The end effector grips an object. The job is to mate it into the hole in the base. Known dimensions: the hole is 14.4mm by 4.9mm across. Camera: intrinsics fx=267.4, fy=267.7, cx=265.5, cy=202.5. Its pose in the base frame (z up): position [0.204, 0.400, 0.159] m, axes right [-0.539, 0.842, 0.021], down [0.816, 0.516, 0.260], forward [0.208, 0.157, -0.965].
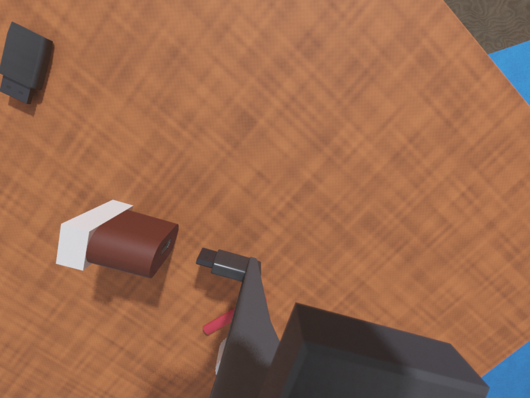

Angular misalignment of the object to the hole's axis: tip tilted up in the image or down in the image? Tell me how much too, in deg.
Up, 0.1 degrees

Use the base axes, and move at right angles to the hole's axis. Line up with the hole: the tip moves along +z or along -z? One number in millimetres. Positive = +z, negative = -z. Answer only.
-0.1

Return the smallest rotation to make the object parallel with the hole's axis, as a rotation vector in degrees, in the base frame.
[0, 0, 0]

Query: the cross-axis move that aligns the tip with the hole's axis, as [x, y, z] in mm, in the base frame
[-0.1, 0.0, -0.1]

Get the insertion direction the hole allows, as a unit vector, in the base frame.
[0.26, -0.97, 0.00]

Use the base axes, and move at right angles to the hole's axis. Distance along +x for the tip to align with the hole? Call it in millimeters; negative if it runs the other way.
-0.1

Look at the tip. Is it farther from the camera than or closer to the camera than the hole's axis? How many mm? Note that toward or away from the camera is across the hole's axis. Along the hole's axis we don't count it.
Unclear from this view: somewhere between 4.0 mm closer and 8.0 mm farther. I'd look again from closer, or from another side.
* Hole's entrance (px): [165, 247]
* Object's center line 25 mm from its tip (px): [242, 268]
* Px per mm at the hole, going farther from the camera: 0.4
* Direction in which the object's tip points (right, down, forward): [-0.95, -0.29, -0.10]

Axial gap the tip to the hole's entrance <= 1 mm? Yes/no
No
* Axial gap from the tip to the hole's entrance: 18.6 mm
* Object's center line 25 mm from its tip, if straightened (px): [242, 268]
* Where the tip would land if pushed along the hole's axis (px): [165, 247]
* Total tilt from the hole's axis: 0.1 degrees
